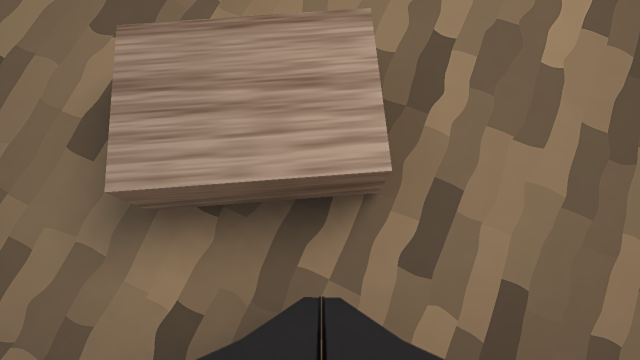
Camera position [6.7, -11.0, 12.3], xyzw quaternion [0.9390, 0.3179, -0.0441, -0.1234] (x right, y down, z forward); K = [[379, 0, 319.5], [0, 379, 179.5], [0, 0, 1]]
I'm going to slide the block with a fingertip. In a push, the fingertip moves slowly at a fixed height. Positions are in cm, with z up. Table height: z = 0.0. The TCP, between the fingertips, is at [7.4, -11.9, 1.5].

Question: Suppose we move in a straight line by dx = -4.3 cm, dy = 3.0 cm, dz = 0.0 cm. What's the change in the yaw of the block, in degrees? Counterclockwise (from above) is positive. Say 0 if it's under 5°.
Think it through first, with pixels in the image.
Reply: The push goes from [321, 324] to [268, 150].
In the image, it goes mostly up.
The center of mass is at [254, 113].
The push's line passes through the center of mass.
Pushing up, through the center of mass, slides it with almost no turn.
Answer: 0
